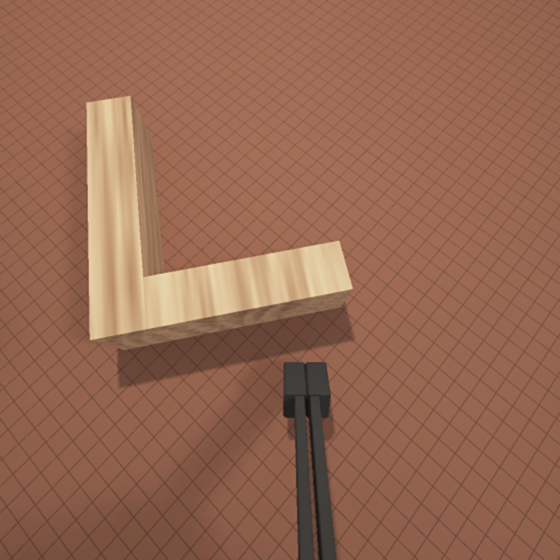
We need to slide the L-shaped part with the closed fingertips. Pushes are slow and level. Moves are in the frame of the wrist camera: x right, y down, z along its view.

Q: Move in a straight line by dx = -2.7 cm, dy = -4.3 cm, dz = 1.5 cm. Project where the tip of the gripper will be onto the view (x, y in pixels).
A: [251, 283]

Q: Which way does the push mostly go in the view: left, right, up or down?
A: up

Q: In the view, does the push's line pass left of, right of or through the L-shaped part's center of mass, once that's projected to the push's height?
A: Right of it

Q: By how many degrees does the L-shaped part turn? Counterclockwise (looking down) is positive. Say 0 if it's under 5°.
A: 7

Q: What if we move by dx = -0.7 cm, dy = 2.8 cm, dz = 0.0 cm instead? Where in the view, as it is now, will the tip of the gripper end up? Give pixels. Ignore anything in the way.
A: [290, 433]

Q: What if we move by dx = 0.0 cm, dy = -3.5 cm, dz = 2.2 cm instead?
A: [301, 298]

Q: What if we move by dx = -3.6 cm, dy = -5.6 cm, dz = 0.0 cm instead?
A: [228, 257]

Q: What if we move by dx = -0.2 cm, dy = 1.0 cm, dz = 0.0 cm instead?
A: [299, 395]

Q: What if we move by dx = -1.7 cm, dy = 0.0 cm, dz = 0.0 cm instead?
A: [268, 373]
